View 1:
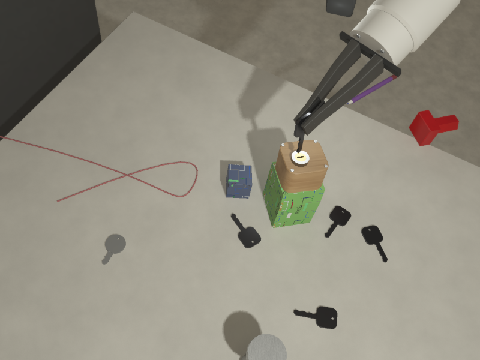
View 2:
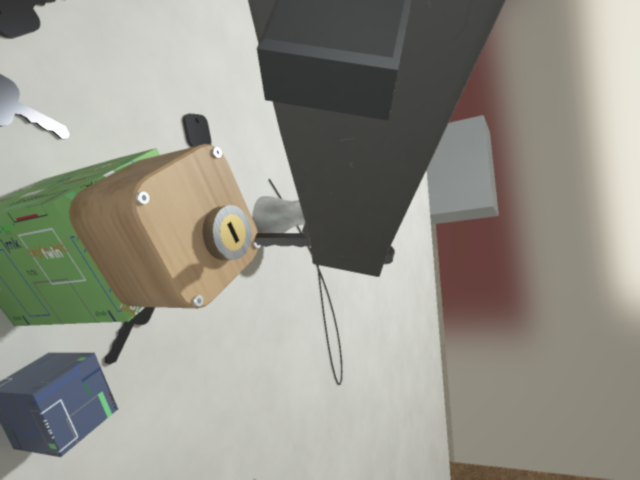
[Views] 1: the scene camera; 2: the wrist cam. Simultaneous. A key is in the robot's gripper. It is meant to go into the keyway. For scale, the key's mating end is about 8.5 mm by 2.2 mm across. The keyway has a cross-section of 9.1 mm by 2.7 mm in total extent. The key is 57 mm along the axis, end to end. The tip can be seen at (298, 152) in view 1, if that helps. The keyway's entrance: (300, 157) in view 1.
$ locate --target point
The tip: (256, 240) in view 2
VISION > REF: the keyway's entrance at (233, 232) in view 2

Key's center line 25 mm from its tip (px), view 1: (301, 137)
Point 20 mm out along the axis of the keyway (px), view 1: (303, 146)
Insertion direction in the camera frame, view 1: [-0.08, 0.61, 0.79]
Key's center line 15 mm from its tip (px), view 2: (285, 241)
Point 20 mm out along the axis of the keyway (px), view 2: (272, 229)
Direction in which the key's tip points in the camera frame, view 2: [-0.80, -0.01, 0.60]
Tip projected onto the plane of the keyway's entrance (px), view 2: (238, 242)
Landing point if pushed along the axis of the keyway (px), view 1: (296, 157)

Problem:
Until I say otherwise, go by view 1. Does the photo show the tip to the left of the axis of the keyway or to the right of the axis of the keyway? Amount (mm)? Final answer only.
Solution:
4 mm left

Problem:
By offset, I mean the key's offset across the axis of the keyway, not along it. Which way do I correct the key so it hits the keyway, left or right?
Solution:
right

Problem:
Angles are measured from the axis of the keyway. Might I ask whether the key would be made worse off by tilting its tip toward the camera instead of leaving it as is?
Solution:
Yes

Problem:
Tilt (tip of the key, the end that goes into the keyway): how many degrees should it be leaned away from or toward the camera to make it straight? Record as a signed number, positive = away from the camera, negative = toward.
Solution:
4.6°

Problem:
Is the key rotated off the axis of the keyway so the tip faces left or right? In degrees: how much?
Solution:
3.6 degrees right

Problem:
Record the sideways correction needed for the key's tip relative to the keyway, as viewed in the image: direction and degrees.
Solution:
Left, 3.6°

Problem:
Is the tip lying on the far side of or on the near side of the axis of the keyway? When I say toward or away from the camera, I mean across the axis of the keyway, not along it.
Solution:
Near side

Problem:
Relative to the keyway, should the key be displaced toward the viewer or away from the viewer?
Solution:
Away from the viewer

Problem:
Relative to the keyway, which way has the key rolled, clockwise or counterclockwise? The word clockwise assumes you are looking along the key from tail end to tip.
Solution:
Counterclockwise

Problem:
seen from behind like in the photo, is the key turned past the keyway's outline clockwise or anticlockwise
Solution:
anticlockwise

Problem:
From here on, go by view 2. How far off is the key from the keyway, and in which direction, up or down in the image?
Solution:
4 mm down

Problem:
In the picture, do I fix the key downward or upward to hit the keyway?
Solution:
Fix it upward in the picture.
